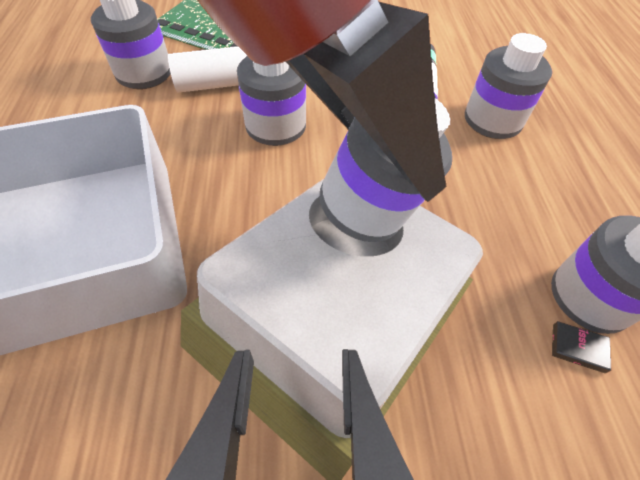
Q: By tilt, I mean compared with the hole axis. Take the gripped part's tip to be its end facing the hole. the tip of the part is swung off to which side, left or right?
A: left

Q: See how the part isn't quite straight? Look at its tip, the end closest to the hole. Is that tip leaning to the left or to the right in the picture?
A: Left

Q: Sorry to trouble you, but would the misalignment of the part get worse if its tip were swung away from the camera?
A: Yes

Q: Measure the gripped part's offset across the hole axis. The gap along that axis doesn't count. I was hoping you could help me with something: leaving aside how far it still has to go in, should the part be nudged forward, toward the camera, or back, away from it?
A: forward

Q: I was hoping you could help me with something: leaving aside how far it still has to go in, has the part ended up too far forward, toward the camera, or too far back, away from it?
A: back
